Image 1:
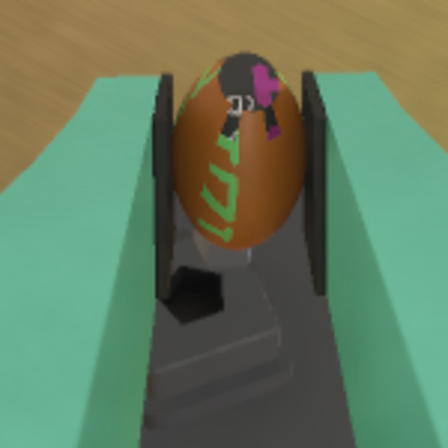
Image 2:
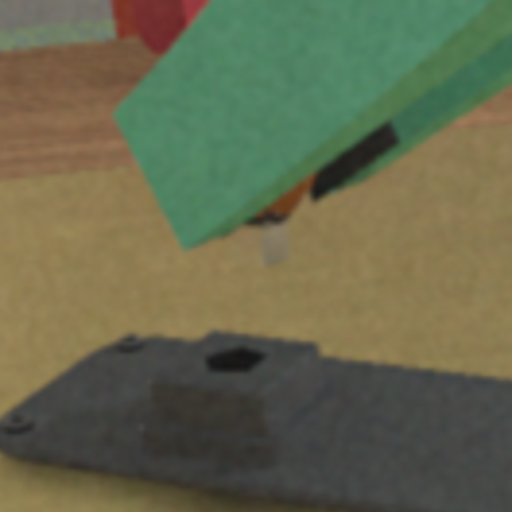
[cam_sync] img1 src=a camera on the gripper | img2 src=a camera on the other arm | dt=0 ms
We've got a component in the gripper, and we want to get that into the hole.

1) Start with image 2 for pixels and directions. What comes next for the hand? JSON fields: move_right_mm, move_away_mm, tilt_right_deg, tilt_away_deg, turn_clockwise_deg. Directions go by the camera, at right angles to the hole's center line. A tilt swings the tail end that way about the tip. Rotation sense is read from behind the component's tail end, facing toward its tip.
{"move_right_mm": -4.8, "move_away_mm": -0.3, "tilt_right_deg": -3, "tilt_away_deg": -5, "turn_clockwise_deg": -17}
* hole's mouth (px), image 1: [192, 293]
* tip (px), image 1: [224, 246]
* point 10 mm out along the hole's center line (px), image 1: [190, 243]
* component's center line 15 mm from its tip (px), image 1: [238, 156]
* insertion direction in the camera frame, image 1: [-0.03, 0.75, 0.66]
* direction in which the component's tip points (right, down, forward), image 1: [-0.12, 0.77, 0.62]
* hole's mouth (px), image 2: [234, 360]
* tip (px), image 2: [258, 259]
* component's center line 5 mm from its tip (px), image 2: [256, 220]
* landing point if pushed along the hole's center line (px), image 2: [271, 354]
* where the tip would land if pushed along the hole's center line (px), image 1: [225, 312]

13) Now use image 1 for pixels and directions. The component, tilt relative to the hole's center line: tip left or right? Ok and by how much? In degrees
6° left

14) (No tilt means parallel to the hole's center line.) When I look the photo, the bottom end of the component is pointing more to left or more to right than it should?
left

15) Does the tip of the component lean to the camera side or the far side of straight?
It leans to the camera side, by 2°.

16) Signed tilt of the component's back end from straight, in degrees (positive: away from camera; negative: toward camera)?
+2°
